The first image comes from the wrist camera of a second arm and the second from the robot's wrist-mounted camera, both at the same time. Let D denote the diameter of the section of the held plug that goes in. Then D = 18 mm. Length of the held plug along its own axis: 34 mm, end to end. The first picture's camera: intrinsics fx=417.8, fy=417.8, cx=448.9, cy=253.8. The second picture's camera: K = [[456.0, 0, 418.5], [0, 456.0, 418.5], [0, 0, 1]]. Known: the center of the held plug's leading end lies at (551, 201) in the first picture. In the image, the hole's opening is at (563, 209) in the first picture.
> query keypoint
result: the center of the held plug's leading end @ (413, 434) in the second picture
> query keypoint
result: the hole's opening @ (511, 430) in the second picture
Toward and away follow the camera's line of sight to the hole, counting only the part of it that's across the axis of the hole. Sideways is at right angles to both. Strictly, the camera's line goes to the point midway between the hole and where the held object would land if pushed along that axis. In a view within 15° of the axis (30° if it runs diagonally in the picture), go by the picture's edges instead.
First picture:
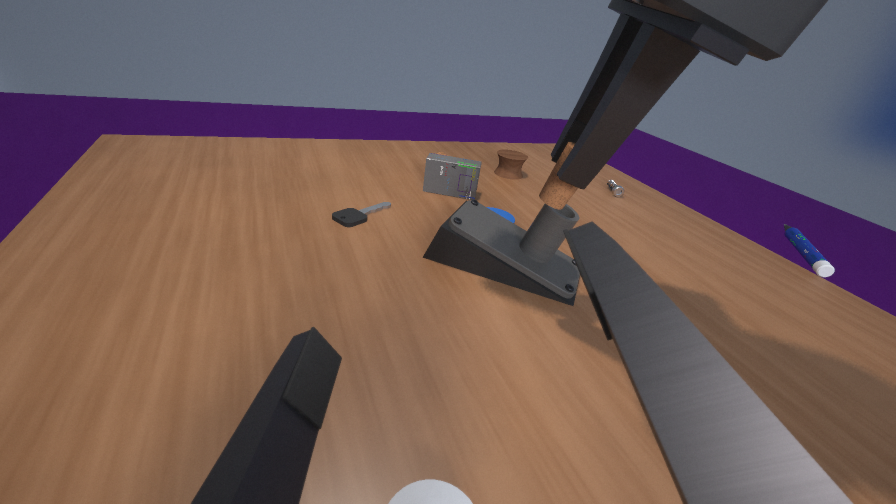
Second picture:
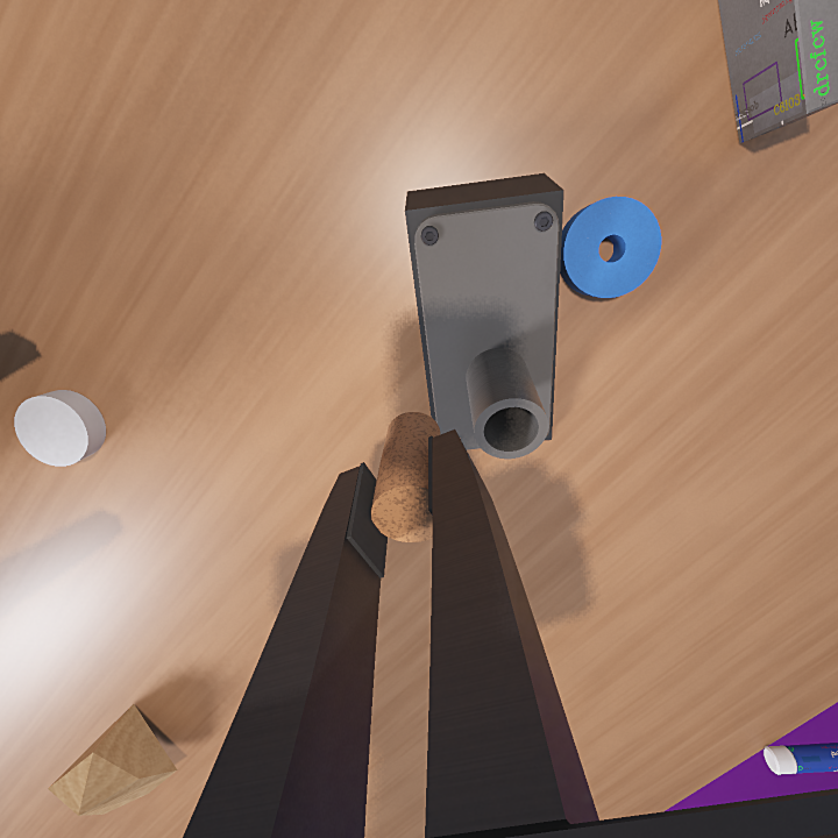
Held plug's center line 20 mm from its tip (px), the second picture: (412, 477)
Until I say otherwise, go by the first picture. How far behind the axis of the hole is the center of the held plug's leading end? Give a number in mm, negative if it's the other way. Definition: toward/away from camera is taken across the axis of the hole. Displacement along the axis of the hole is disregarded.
-32
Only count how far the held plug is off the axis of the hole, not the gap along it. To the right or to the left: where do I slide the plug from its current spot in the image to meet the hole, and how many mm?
To the right, 9 mm
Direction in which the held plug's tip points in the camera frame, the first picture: [-0.39, 0.74, 0.56]
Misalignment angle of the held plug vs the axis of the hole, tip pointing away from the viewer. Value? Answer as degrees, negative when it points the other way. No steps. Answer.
0
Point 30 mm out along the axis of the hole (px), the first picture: (588, 171)
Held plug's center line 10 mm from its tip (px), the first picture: (560, 187)
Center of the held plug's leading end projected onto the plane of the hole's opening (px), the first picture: (540, 217)
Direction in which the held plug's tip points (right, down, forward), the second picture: [0.01, -0.56, 0.83]
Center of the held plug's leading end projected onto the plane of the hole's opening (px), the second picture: (414, 411)
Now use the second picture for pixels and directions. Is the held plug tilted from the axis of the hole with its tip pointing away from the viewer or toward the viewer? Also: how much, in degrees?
0°
